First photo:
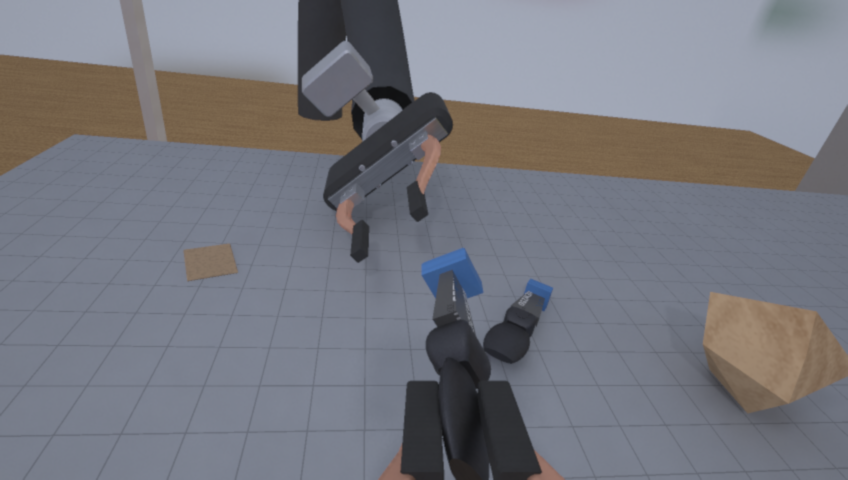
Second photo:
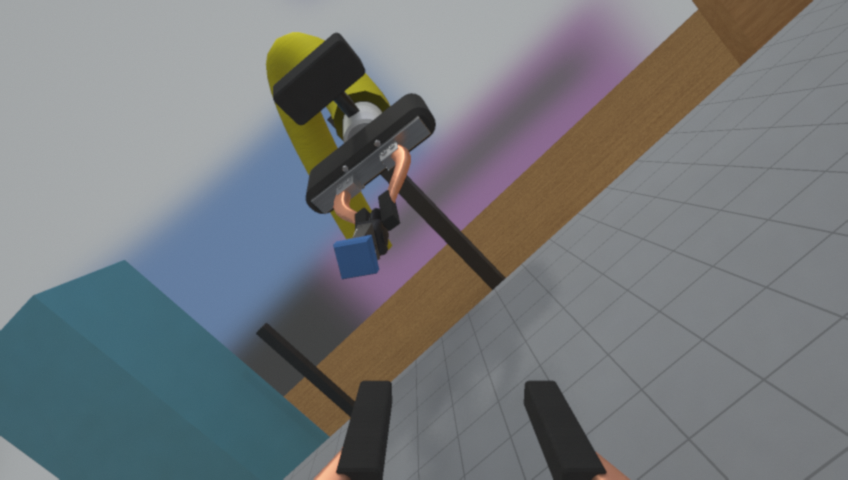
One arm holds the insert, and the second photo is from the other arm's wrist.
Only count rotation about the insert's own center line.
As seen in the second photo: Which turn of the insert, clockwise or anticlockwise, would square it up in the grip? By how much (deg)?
anticlockwise, 25°

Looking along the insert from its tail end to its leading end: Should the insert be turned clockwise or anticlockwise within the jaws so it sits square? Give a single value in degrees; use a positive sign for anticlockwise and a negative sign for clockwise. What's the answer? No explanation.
-25
